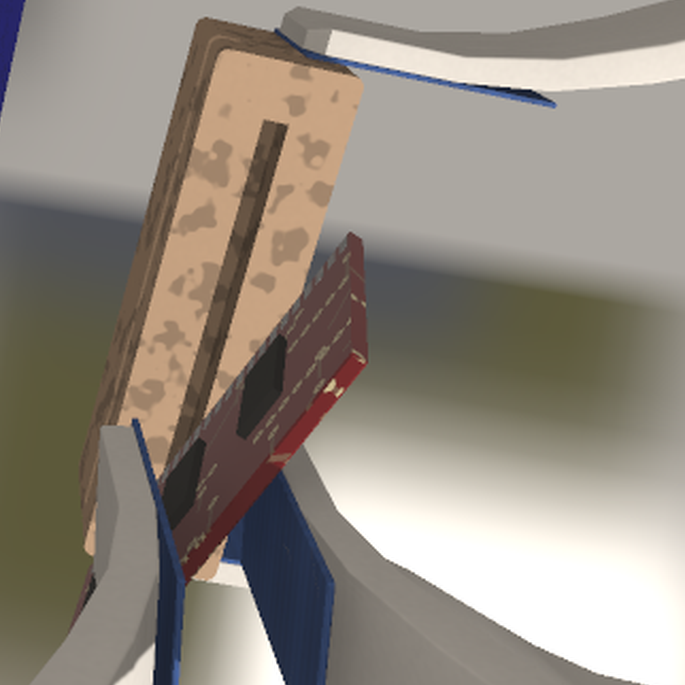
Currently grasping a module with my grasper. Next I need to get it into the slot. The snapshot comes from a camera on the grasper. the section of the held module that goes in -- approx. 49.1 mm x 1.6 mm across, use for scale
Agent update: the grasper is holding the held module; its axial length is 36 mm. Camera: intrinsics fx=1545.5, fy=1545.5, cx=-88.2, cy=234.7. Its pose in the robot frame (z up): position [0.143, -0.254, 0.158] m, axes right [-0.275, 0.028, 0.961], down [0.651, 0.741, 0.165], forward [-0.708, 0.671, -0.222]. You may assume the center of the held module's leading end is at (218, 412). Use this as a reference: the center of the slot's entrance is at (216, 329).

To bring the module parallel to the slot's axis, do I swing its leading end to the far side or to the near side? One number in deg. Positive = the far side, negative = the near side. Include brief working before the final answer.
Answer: Leading end at (218, 412)
30 mm back along its center line: (193, 539)
If it were straight, that would be at (258, 546)
The difference has a component of 21.5 px to the near side
At about 10.0 px/mm, that's 21.5 / 10.0 = 2.2 mm
Its back end leans asin(2.2 / 30) = 4° that way, so its leading end points to the far side
Answer: -4
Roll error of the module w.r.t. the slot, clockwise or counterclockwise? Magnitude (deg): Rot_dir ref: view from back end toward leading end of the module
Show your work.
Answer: Across its leading end, its midline runs from (212, 407) to (224, 416)
Matched to the slot, that would run from (211, 409) to (225, 414)
So it's rolled about 19° clockwise
Answer: 19 deg clockwise
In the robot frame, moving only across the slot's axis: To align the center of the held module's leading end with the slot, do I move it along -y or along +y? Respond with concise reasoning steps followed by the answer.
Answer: Move right ≈ 2.6 mm, along [-0.34, -0.30, 0.89]
Move to the far side ≈ -3.7 mm, along [0.32, 0.85, 0.41]
y: 2.6 × -0.3 + -3.7 × 0.85 = -3.9 mm
Answer: -y
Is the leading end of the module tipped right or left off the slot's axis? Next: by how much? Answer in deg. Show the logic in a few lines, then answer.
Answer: Leading end at (218, 412)
30 mm back along its center line: (193, 539)
If it were straight, that would be at (258, 546)
The difference has a component of 59.6 px left
At about 11.19 px/mm, that's 59.6 / 11.19 = 5.3 mm
Its back end leans asin(5.3 / 30) = 10° that way, so its leading end points right
Answer: 10 deg right
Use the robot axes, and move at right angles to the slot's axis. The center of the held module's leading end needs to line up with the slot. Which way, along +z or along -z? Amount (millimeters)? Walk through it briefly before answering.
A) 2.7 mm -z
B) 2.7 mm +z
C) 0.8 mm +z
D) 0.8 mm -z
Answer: Move right ≈ 2.6 mm, along [-0.34, -0.30, 0.89]
Move to the far side ≈ -3.7 mm, along [0.32, 0.85, 0.41]
z: 2.6 × 0.89 + -3.7 × 0.41 = 0.8 mm
Answer: C
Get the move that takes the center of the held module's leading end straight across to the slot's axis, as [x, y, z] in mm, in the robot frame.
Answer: [-2.1, -4.0, 0.8]
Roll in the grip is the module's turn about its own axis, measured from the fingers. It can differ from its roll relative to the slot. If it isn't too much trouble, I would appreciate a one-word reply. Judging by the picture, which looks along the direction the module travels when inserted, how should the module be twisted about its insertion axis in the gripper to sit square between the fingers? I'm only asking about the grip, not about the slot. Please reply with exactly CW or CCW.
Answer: CCW
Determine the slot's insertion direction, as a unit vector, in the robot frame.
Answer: [-0.88, 0.42, -0.19]
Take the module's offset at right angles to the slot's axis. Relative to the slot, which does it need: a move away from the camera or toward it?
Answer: toward
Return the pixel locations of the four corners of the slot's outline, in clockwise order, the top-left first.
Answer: (263, 119), (288, 124), (173, 521), (150, 516)
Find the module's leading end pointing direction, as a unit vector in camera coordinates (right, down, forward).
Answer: [0.26, -0.28, 0.93]
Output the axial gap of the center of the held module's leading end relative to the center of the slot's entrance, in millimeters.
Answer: 13.9
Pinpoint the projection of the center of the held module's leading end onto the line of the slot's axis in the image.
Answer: (232, 374)
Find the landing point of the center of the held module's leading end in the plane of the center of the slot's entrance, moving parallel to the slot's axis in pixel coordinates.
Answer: (204, 364)
